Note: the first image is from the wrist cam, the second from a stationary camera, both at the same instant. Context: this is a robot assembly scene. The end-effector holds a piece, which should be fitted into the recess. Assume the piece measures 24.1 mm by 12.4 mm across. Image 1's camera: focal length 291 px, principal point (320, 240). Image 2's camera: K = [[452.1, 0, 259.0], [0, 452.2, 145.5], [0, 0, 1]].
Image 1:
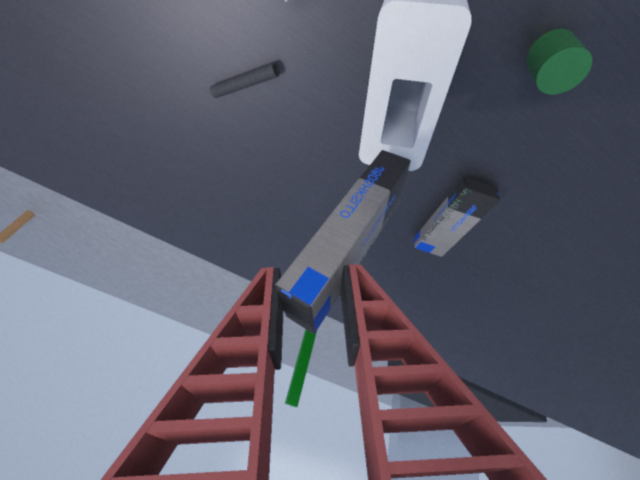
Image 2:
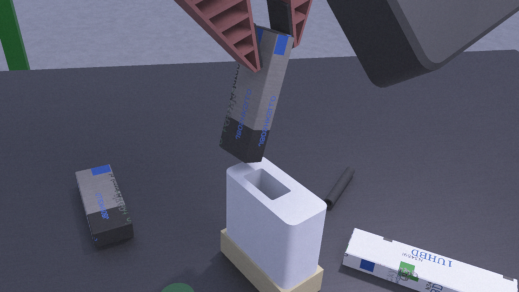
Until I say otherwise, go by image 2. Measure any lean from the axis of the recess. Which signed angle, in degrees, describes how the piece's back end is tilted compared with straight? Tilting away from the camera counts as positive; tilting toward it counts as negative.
+15.6°
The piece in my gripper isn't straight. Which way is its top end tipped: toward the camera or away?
Away from the camera.
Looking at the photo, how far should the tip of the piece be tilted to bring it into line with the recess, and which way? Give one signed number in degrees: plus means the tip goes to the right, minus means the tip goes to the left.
11.8°
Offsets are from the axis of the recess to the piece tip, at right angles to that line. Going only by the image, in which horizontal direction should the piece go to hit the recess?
Rightward
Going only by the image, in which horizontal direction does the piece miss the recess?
Leftward
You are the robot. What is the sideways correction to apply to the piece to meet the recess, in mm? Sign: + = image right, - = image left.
+15 mm
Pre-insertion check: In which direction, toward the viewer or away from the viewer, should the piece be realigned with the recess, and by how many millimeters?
Toward the viewer, 18 mm
